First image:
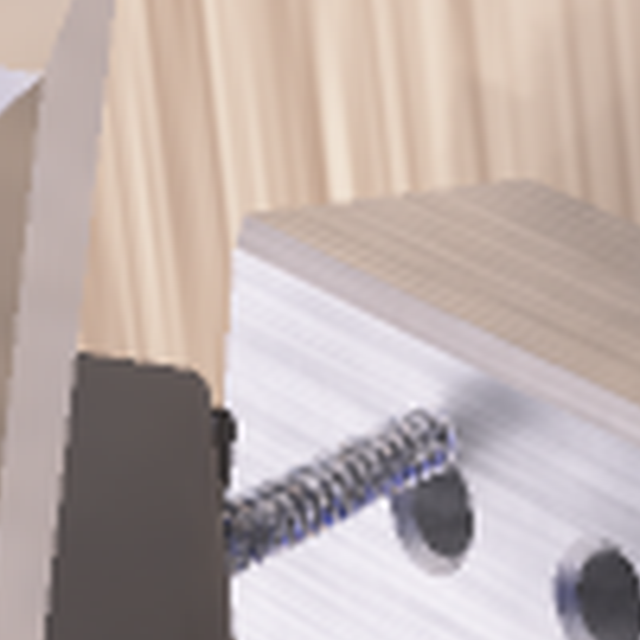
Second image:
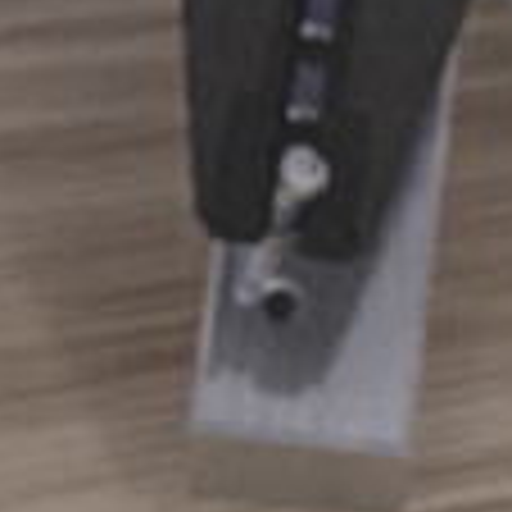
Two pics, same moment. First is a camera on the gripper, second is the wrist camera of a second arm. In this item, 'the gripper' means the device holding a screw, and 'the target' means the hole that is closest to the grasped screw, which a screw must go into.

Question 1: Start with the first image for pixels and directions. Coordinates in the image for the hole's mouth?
[431, 511]
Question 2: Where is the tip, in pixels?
[435, 434]
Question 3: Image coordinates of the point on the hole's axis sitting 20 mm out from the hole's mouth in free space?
[26, 592]
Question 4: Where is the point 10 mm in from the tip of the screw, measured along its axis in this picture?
[251, 528]
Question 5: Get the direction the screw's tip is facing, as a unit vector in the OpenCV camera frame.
[0.72, -0.40, 0.56]
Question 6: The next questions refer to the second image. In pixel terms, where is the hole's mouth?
[279, 301]
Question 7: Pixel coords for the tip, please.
[247, 293]
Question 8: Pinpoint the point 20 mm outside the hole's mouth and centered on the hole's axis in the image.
[281, 206]
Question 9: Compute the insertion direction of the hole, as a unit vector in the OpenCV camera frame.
[-0.01, 0.32, 0.95]
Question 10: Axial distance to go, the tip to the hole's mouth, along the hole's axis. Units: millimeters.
0.5 mm
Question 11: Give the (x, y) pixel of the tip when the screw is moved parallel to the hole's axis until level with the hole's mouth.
[247, 295]
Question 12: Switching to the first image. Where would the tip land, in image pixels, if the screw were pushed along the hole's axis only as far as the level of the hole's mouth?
[444, 432]
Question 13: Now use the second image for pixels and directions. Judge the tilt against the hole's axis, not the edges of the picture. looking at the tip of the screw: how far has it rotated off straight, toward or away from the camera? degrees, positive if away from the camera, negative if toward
-2°
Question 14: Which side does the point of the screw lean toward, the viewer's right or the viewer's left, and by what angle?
The viewer's left, 14°
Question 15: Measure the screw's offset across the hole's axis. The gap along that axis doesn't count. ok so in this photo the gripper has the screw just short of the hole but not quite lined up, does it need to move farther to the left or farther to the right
farther to the right
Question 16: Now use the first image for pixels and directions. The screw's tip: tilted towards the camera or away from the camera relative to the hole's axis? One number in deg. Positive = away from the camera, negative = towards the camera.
-3
